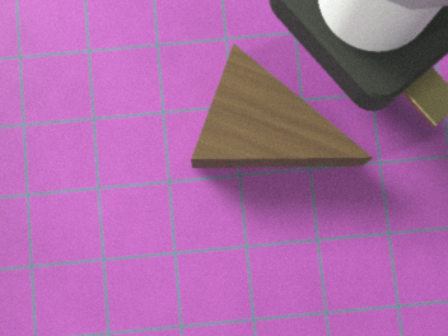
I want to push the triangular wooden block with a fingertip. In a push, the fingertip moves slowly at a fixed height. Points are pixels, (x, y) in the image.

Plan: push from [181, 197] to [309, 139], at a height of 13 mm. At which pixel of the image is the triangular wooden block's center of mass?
[263, 125]

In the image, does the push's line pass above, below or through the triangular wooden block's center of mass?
Below it

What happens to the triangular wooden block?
It slides, and turns counterclockwise by about 15° (seen from above).
